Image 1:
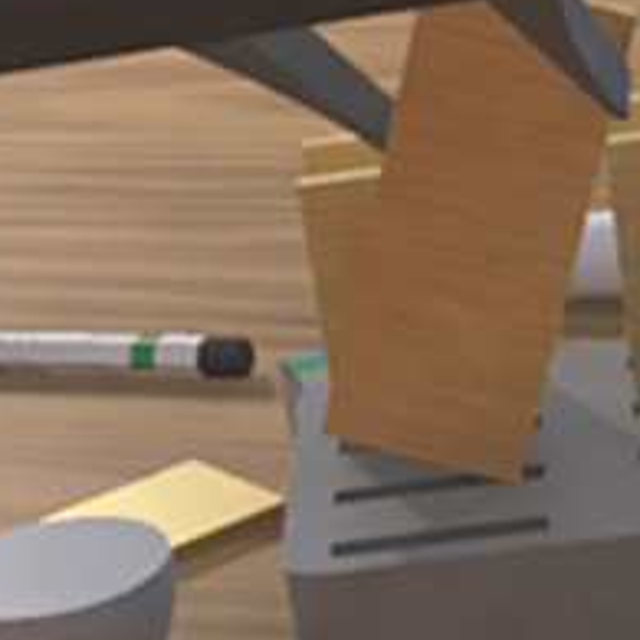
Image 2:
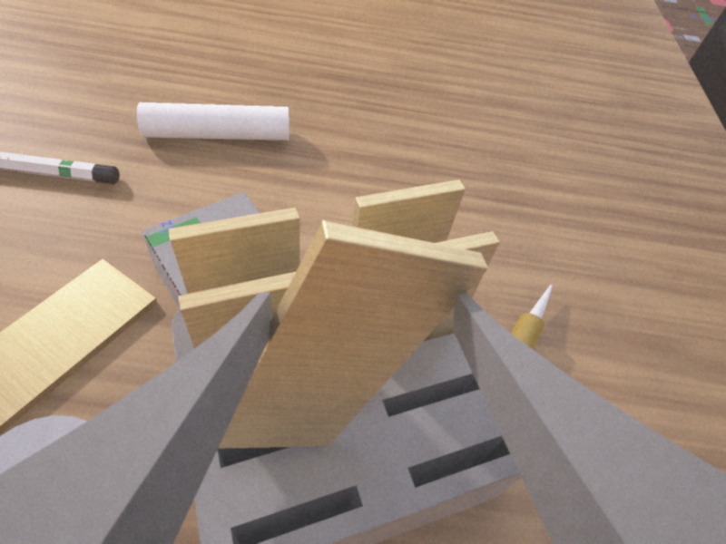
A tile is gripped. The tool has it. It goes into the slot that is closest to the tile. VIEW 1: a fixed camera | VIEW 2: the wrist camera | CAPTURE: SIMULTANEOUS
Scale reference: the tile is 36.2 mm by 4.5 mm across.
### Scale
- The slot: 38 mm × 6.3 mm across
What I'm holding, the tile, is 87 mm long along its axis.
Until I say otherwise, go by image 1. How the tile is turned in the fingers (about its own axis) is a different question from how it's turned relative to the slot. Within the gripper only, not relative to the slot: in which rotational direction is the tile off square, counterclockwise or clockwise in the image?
Counterclockwise

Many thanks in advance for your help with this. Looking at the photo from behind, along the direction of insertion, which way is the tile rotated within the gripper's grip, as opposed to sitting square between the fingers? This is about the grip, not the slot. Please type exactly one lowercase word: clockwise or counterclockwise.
counterclockwise

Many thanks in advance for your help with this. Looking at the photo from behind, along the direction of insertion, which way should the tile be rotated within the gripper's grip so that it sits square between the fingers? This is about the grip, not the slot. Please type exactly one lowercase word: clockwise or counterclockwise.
clockwise

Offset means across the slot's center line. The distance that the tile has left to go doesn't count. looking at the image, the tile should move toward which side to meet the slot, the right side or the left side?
the right side

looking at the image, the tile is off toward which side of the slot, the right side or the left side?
the left side

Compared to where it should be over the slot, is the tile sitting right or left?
left

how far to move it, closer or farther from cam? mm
farther, 1.4 mm

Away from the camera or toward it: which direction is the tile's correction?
Away from the camera.

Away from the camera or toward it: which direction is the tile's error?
Toward the camera.

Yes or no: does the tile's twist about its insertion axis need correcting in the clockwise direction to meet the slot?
No

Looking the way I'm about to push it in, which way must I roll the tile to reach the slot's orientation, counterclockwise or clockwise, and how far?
Counterclockwise, 9°.

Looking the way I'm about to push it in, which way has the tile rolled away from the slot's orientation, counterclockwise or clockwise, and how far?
Clockwise, 9°.

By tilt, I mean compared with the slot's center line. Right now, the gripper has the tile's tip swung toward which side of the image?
Left

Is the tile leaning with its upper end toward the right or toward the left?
Its upper end is leaning toward the right.

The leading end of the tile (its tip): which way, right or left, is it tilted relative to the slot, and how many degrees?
Left, 21°
